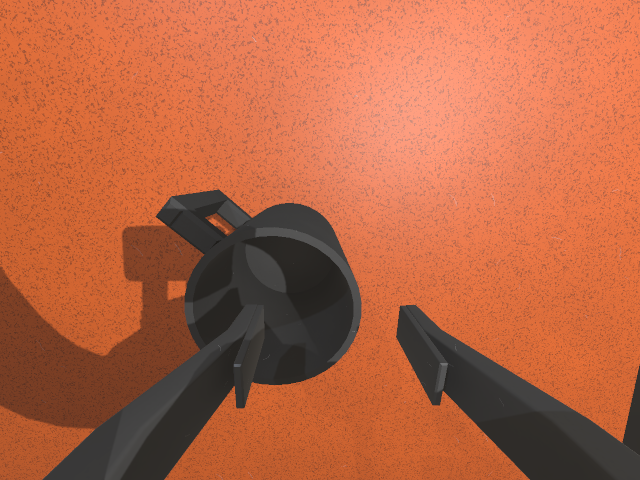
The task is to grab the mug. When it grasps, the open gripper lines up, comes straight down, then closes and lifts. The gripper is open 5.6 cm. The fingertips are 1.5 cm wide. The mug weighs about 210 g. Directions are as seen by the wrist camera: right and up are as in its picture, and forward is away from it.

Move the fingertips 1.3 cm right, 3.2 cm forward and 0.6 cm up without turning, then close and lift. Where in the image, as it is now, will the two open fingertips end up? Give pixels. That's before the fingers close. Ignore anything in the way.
[301, 291] and [402, 292]

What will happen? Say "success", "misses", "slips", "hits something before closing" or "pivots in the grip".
success

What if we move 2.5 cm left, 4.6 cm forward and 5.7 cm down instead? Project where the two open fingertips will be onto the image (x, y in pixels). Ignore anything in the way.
[240, 391] and [333, 390]

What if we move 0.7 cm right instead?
[281, 321] and [414, 321]
